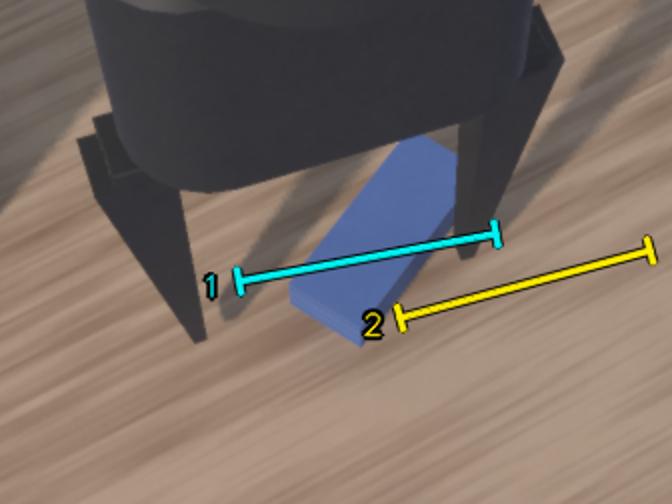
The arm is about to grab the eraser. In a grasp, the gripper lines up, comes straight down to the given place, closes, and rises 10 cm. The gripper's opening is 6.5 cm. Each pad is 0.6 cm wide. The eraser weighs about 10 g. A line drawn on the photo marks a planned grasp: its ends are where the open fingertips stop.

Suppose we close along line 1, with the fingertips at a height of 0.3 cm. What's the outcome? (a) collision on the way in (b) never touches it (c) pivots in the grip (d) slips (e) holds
e
